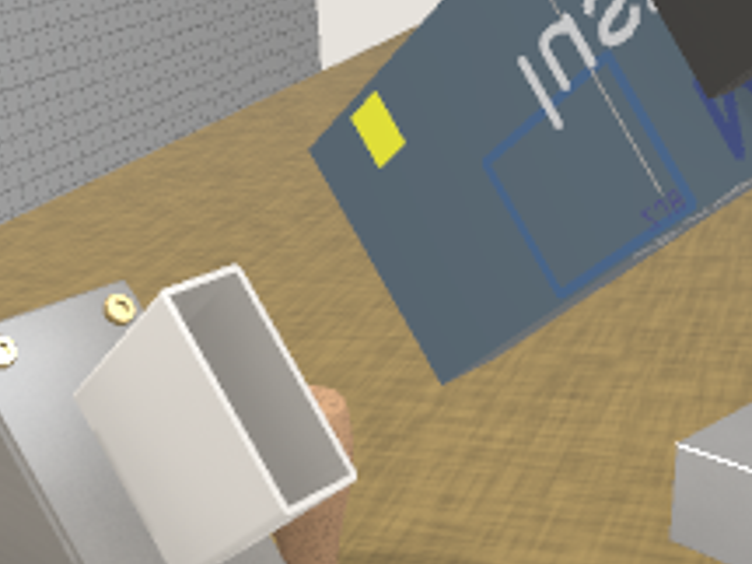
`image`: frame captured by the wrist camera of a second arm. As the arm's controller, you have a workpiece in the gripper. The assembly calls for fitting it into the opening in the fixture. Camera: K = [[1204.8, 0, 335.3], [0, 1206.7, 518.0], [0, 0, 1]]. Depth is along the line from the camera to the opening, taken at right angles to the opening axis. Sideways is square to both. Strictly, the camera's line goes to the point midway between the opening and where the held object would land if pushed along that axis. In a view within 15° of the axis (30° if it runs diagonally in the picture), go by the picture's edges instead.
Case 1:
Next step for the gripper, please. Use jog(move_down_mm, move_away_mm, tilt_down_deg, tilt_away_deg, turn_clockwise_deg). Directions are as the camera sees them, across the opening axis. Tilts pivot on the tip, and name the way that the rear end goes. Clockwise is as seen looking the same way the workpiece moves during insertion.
jog(1.1, -0.1, 0, 0, 0)
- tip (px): (402, 257)
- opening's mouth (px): (261, 386)
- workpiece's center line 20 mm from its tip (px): (491, 179)
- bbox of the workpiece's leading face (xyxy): [307, 133, 493, 386]
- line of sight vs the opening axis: 37°
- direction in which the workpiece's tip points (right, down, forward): [-0.51, 0.30, 0.81]
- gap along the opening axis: 43.3 mm
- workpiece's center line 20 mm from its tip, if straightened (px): (491, 179)
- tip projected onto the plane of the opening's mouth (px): (257, 381)
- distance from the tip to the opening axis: 1.1 mm
